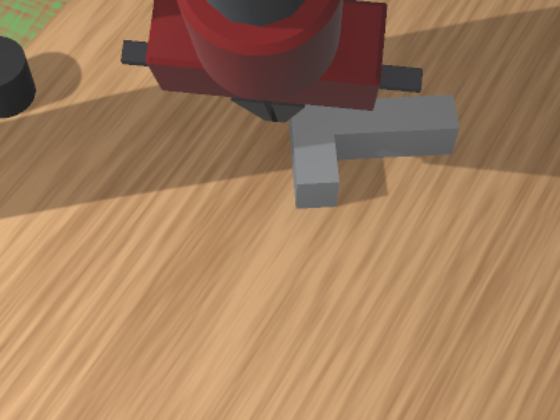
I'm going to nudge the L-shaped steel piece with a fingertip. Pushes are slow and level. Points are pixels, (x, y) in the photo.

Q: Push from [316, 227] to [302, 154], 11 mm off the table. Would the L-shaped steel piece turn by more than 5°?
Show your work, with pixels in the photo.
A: In the photo, it goes mostly up.
The center of mass is at [358, 139].
The push's line passes left of the center of mass.
Pushing up, left of the center of mass, turns it clockwise.
Answer: Yes
